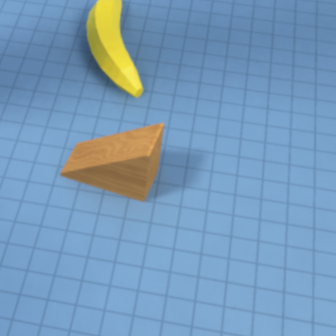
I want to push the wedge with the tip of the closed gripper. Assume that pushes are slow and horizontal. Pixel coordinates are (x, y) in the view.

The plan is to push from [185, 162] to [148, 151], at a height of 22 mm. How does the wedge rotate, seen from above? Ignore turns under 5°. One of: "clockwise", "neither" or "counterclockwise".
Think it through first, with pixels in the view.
In the view, it goes mostly left.
The center of mass is at [122, 161]. Projected to the push's height, it's at [122, 155].
The push's line passes above the center of mass.
Pushing left, above the center of mass, turns it counterclockwise.
Answer: counterclockwise
